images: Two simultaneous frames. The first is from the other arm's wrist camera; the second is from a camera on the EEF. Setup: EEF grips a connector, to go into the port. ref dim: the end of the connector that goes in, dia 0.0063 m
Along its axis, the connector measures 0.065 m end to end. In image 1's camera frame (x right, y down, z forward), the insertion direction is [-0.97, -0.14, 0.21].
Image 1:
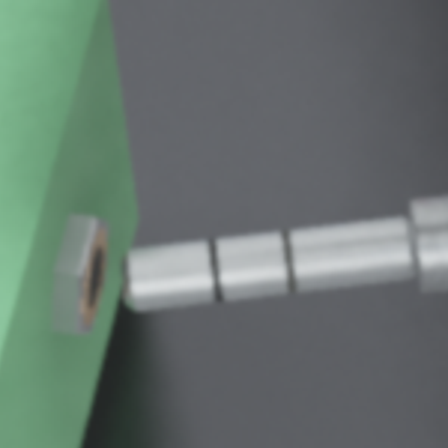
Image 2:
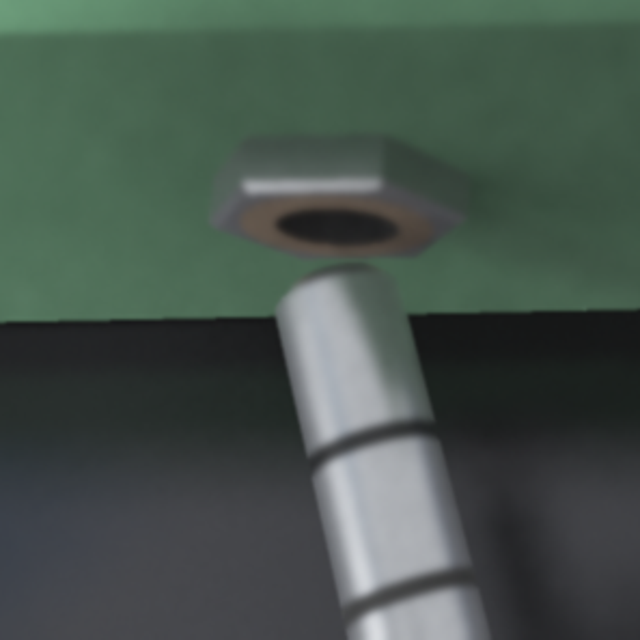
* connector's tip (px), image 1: (123, 281)
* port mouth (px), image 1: (94, 276)
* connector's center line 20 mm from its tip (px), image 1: (318, 258)
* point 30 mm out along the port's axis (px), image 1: (385, 322)
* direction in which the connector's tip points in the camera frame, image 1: [-0.99, 0.12, 0.06]
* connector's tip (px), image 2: (333, 281)
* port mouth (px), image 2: (337, 226)
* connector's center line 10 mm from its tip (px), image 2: (377, 461)
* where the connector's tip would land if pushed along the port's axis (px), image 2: (337, 226)
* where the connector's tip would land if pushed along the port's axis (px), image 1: (94, 276)
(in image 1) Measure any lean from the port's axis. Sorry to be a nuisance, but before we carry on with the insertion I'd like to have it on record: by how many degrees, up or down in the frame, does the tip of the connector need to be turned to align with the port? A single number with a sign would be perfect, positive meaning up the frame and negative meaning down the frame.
+16°
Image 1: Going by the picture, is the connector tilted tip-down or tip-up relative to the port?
tip-down
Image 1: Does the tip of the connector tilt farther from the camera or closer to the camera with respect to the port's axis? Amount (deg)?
7° closer
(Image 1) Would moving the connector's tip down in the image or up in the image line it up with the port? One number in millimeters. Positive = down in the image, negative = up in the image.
0.0
